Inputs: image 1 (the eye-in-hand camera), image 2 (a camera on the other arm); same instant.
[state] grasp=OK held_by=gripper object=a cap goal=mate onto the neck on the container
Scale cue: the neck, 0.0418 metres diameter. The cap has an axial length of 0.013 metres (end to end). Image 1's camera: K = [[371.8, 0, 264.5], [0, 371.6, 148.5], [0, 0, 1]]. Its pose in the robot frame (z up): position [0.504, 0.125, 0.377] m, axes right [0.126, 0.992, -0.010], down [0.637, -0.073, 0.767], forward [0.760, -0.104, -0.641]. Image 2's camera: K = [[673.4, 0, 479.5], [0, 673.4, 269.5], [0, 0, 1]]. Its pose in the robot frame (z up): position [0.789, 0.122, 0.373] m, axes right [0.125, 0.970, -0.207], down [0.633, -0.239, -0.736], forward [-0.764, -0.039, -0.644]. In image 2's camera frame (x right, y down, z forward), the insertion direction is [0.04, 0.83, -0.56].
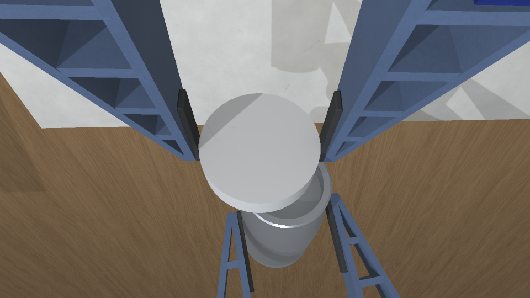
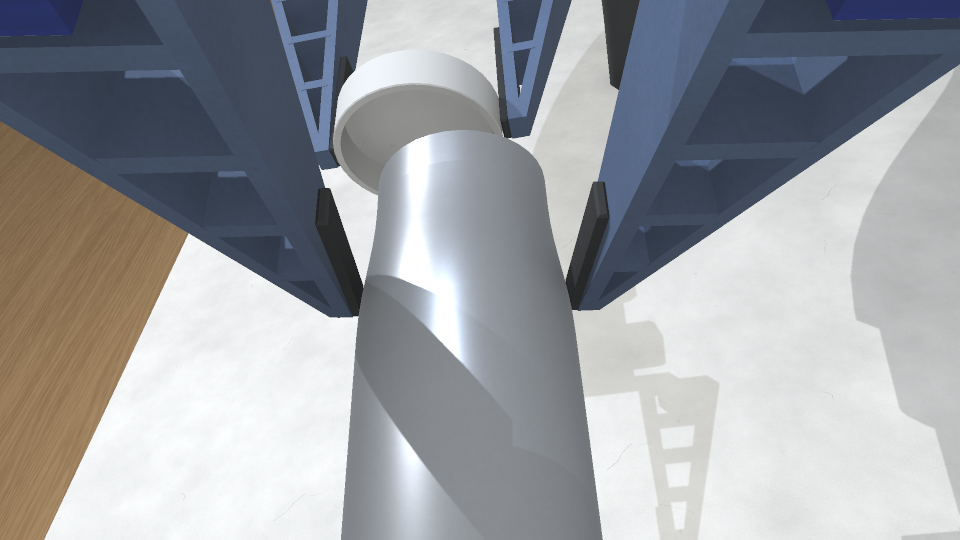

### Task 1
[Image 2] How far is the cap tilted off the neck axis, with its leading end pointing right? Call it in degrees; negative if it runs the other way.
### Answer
0
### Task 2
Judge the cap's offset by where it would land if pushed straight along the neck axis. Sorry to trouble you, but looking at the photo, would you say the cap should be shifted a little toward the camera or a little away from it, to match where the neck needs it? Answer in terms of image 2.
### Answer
toward
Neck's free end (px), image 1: x=286, y=182
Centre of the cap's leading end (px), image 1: x=259, y=158
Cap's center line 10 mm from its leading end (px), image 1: x=259, y=147
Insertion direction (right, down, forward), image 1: [-0.02, 0.42, 0.91]
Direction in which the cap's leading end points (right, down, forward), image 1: [-0.02, 0.42, 0.91]
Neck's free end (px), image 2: x=462, y=187
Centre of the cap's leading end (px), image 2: x=419, y=150
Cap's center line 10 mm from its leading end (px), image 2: x=419, y=124
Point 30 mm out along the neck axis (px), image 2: x=459, y=106
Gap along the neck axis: 19.2 mm
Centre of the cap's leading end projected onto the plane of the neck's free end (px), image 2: x=418, y=204
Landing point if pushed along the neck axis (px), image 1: x=259, y=174
